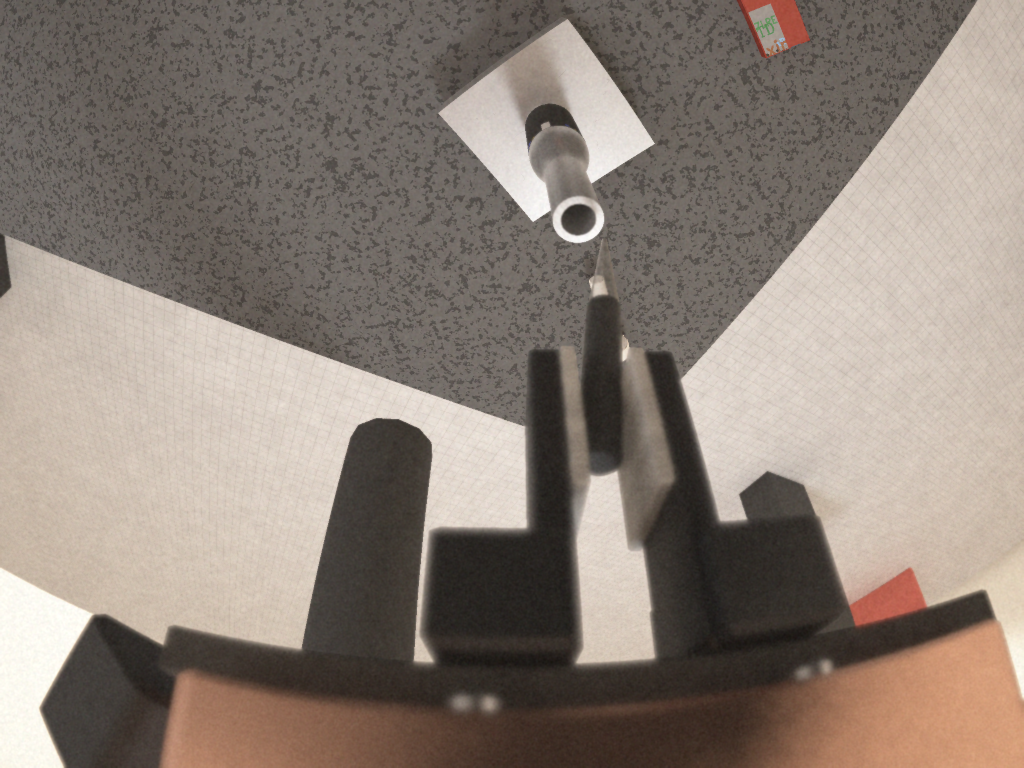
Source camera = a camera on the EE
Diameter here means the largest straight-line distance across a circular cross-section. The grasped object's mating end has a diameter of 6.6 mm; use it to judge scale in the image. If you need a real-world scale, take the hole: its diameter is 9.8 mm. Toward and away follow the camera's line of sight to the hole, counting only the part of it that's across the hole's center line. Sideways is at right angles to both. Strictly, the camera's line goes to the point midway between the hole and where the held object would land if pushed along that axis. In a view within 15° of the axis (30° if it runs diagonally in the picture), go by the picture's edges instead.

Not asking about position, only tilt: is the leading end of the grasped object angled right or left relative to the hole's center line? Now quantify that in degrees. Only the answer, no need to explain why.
8 degrees right
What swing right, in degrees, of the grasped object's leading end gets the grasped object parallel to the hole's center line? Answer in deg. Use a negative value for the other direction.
-8
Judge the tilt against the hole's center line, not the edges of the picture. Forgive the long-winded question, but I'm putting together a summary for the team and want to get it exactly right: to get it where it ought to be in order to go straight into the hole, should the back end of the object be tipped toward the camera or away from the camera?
Away
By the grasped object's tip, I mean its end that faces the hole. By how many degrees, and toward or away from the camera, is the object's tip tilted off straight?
6 degrees, away from the camera.
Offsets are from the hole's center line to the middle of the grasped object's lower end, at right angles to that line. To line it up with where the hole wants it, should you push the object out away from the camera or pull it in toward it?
Pull in
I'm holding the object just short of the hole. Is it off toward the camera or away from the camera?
It's off away from the camera.
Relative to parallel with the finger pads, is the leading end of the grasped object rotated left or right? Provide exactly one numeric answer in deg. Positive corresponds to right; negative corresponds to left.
9
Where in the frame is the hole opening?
[578, 219]
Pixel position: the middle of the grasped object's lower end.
[604, 240]
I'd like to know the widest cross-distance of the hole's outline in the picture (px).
36
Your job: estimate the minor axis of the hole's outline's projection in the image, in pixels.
32
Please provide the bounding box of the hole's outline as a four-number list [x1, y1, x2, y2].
[560, 203, 596, 235]
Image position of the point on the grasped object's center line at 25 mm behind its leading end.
[604, 284]
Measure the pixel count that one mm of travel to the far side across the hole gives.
3.3
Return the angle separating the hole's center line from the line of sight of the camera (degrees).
26
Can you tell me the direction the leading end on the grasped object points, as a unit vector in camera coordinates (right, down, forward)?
[0.15, -0.63, 0.76]
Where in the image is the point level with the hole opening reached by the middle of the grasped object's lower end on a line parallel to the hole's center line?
[600, 229]
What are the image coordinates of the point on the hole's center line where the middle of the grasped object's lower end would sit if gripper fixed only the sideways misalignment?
[581, 230]
